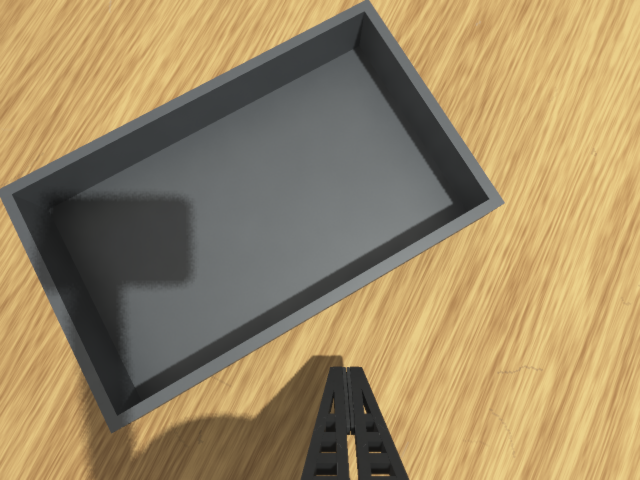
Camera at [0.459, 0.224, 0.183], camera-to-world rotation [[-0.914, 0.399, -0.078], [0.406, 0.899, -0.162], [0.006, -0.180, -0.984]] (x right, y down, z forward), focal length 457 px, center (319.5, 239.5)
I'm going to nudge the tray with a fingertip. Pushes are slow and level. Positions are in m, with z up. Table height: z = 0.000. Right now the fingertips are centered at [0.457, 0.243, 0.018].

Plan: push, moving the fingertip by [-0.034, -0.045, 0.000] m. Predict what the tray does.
It slides, and turns counterclockwise by about 15° (seen from above).

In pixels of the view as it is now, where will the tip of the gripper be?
[379, 217]

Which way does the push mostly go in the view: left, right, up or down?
up

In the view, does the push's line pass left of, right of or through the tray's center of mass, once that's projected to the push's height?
Right of it
